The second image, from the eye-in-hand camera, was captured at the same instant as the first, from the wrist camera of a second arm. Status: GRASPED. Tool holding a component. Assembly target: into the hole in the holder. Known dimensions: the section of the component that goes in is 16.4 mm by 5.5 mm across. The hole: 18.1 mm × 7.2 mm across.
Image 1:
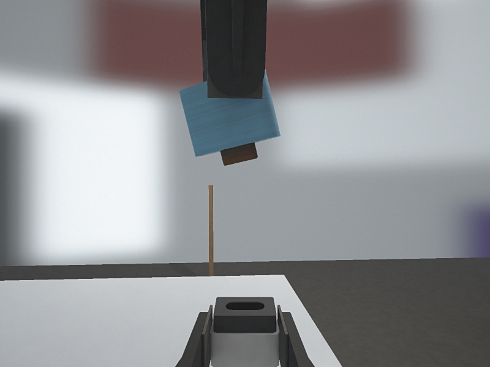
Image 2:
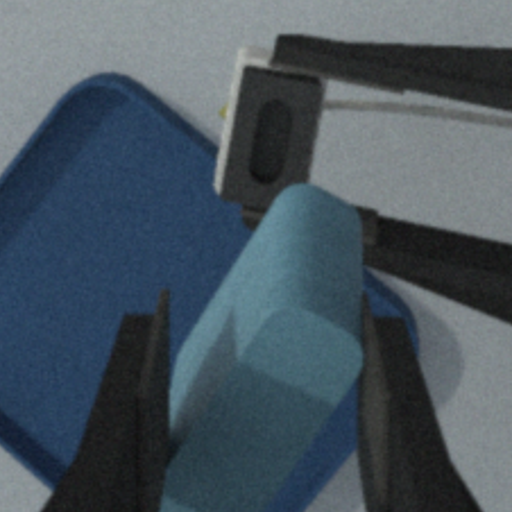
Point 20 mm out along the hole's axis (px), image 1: (245, 264)
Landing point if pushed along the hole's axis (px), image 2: (269, 151)

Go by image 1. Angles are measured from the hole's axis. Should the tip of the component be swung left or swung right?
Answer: It should be swung left.

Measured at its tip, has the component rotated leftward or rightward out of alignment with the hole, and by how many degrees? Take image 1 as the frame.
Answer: Rightward, 14°
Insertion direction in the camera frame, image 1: [0.00, 0.99, 0.12]

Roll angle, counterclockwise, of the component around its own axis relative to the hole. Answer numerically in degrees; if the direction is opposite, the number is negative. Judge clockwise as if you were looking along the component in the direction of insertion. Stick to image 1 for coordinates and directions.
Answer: -19

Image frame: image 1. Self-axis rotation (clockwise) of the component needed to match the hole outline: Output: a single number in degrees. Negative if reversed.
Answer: -19
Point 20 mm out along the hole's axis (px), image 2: (271, 169)
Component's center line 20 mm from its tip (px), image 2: (260, 351)
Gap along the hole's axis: 68 mm
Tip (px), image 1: (240, 162)
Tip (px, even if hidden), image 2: (270, 268)
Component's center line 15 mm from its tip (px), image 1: (232, 129)
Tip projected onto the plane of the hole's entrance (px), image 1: (241, 305)

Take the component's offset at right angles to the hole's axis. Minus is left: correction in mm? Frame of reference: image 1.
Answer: 2 mm
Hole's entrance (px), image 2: (271, 143)

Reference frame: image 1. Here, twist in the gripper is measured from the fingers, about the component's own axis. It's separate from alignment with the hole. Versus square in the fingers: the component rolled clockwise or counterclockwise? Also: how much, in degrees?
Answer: 29 degrees clockwise
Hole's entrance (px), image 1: (245, 305)

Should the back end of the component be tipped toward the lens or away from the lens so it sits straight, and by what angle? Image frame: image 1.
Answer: Toward the lens, 2°

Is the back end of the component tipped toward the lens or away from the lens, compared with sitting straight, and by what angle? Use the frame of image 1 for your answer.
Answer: Away from the lens, 2°

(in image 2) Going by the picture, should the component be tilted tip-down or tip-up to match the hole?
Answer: tip-down

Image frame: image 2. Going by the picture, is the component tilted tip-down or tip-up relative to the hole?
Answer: tip-up
